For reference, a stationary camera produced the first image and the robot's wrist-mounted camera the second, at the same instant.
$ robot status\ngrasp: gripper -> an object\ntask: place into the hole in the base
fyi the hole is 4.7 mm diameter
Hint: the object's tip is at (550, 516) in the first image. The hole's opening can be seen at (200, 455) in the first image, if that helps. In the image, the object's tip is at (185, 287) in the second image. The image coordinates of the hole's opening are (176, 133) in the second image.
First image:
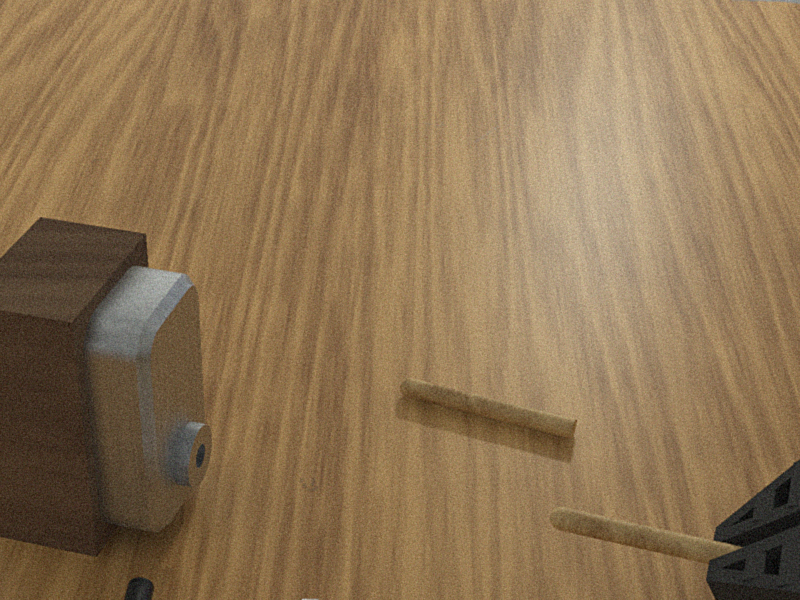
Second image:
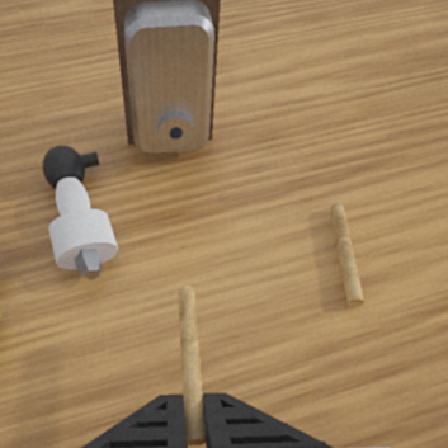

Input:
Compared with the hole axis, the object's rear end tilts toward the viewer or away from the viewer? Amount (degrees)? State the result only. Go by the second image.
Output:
away, 1°
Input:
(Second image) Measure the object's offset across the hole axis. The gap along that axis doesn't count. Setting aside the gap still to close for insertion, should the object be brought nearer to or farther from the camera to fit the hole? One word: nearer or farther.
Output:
farther
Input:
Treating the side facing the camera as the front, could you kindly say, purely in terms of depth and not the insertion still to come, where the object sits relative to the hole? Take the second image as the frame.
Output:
In front of it
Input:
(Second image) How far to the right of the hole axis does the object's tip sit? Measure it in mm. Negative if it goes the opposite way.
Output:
-2.2
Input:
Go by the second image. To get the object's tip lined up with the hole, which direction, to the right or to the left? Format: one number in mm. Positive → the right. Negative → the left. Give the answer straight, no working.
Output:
2.2
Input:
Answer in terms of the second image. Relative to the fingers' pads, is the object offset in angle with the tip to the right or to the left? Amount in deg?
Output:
0°
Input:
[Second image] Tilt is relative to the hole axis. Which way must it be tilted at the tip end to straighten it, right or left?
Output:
left
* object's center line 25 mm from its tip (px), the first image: (692, 548)
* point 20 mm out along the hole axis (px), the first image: (301, 475)
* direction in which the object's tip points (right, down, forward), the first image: [-0.96, -0.19, 0.22]
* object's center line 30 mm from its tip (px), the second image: (193, 401)
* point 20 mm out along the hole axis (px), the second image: (180, 172)
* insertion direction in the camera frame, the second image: [-0.06, -0.81, 0.59]
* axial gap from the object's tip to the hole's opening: 66.8 mm
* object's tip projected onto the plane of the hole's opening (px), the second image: (168, 124)
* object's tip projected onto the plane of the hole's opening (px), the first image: (194, 449)
